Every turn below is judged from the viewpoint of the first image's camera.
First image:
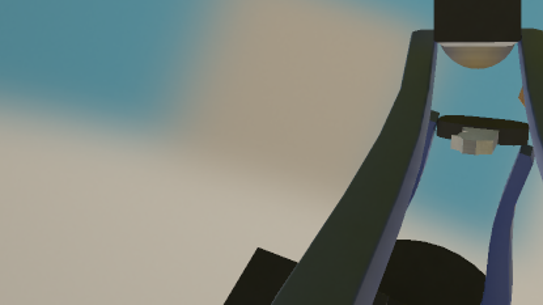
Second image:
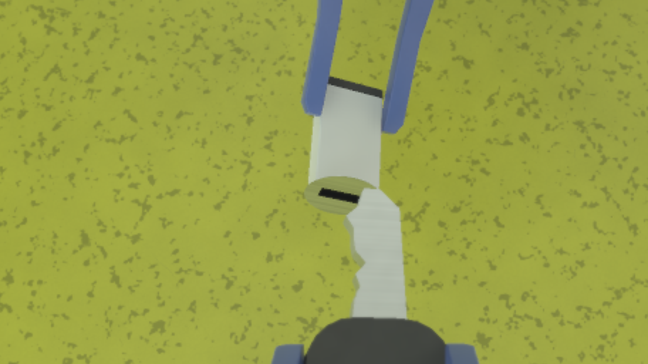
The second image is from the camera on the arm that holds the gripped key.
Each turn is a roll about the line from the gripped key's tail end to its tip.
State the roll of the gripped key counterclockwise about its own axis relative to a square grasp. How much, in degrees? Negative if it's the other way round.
+14

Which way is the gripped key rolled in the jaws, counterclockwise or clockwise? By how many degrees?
Counterclockwise, 14°
